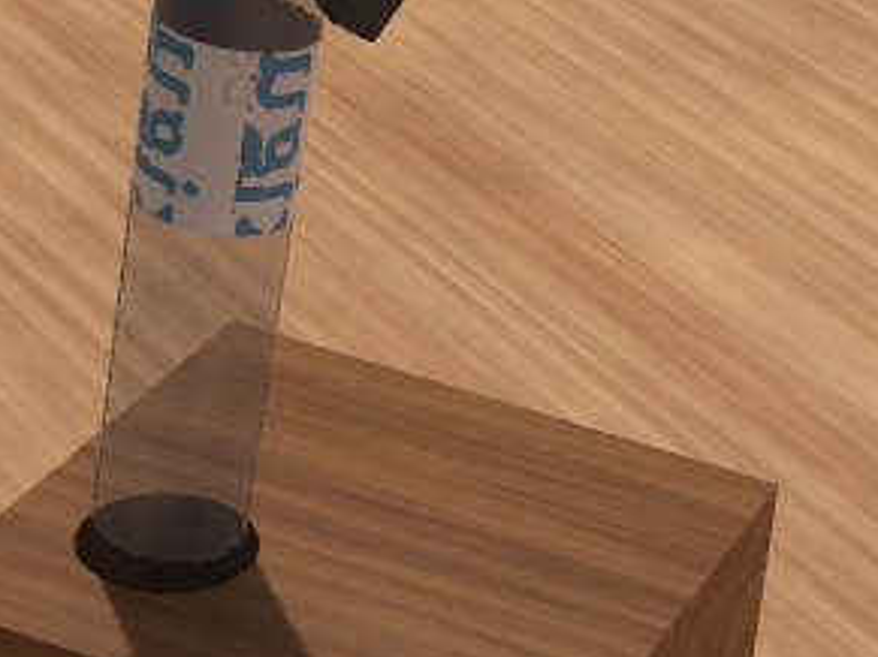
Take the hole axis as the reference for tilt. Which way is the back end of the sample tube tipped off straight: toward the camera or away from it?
The back end is tipped away from the camera.
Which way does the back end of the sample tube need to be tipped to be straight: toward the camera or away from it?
The back end needs to be tipped toward the camera.
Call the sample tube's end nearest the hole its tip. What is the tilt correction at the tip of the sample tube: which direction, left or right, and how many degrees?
Right, 6°
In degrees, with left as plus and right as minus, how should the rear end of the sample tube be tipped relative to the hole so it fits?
+6°
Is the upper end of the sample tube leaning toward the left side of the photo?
No
